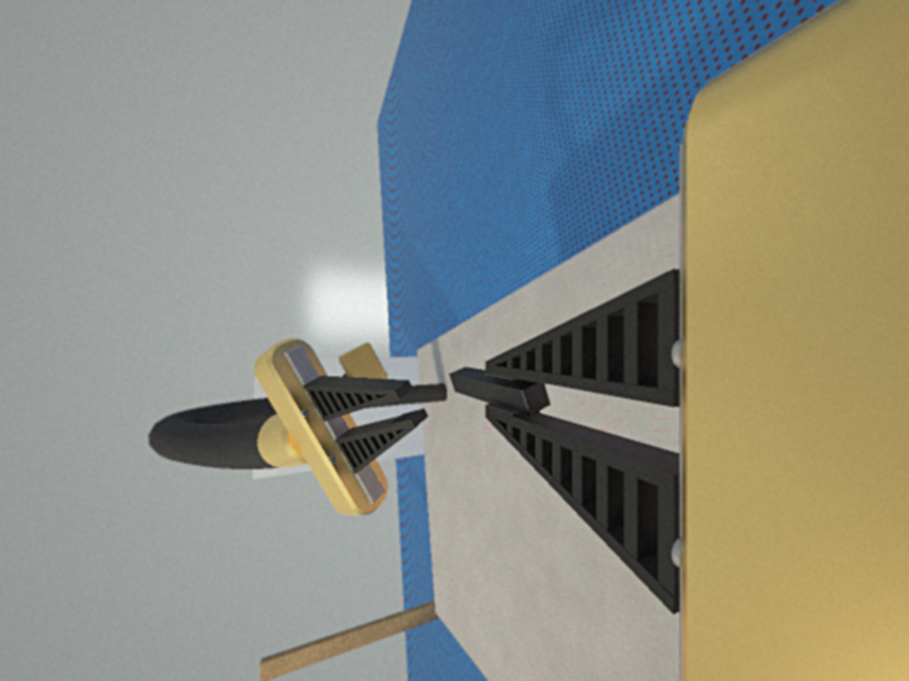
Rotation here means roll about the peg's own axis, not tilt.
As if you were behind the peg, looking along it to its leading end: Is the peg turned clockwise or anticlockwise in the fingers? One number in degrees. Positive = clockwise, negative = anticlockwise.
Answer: -20

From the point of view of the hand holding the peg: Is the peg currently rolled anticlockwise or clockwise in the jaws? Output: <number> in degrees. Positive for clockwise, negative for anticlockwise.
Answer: -20

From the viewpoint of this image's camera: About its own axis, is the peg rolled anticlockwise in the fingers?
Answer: yes

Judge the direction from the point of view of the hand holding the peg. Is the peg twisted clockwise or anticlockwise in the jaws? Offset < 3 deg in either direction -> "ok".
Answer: anticlockwise
